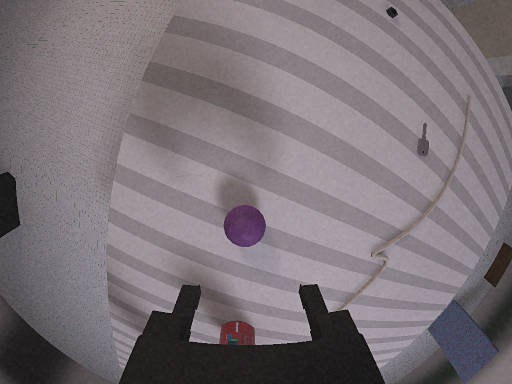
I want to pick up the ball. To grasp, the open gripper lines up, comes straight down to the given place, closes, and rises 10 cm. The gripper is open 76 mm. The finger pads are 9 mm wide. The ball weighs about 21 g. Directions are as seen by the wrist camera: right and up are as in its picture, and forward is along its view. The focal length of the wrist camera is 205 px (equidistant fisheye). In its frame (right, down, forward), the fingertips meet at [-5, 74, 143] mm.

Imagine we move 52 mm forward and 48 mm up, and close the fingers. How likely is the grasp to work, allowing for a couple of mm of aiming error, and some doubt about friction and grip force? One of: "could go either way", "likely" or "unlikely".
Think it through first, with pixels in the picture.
Open fingertips: [211, 219] and [289, 219]
Their height above the table: 18 mm
Way in: clear.
The fingers overlap it by 22 mm from their tips.
Width at the pads: 40 mm
Once gripped, the pads press on it about 10° from head-on.
Weight: about 21 g
Center of mass: [244, 226], 6 mm horizontally from the middle of where it's gripped
The pads can hold that.
Answer: likely
